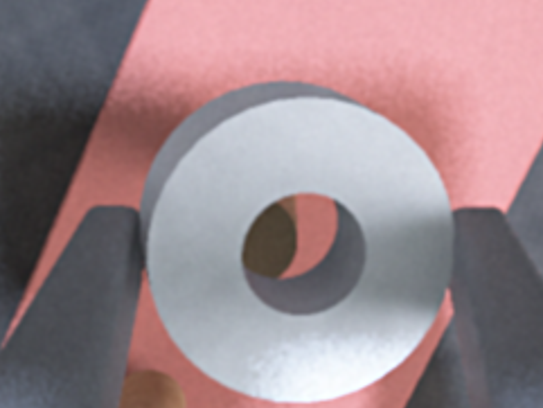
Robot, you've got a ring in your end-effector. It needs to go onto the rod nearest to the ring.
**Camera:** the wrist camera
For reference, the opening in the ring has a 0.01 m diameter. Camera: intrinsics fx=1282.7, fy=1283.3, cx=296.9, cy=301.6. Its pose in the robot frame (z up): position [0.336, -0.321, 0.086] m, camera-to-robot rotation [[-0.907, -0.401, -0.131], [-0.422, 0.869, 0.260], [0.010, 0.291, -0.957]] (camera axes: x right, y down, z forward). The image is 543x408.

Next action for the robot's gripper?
Swing the ring's tail end 10 deg left, pivoting on its leading end. Move the ring 2.8 mm left and 2.6 mm down in the image. Then slide it straight on.
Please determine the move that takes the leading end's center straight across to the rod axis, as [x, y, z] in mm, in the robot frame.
[1.4, 3.5, 0.0]
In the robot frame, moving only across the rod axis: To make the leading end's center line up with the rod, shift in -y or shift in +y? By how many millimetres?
+y, 3.5 mm
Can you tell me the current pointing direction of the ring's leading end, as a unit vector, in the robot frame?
[0.15, 0.07, -0.99]
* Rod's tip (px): x=249, y=240
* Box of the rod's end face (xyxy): [202, 194, 297, 286]
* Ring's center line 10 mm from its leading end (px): x=301, y=251
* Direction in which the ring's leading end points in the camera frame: [-0.18, -0.28, 0.94]
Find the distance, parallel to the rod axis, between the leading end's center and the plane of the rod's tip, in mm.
Can't tell exactly when looking along the axis: about 0 to 7 mm. A side view would help.
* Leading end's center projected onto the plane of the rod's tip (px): x=280, y=212
